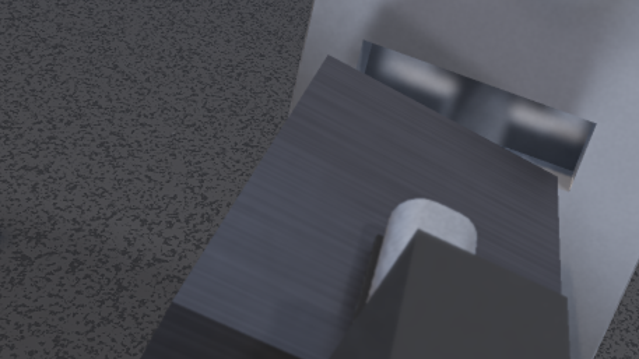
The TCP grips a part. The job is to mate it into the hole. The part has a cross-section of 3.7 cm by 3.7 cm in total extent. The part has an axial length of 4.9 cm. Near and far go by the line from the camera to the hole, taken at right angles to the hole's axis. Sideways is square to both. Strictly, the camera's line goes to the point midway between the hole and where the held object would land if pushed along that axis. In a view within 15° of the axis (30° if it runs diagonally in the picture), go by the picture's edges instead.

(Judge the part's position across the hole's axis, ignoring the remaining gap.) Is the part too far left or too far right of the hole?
left
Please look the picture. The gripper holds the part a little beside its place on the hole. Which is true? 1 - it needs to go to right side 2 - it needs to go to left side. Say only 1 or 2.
1
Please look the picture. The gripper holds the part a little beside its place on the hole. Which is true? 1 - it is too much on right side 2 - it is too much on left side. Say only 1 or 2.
2
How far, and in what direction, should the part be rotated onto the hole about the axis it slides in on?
14 degrees counterclockwise
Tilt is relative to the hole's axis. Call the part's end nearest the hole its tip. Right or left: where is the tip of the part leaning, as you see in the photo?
left
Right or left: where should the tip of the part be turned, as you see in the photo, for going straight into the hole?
right
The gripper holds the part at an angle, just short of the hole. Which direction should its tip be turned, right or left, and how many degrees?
Right, 7 degrees
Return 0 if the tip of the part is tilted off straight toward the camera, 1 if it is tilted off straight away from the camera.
1
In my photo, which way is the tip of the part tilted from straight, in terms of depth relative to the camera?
Away from the camera
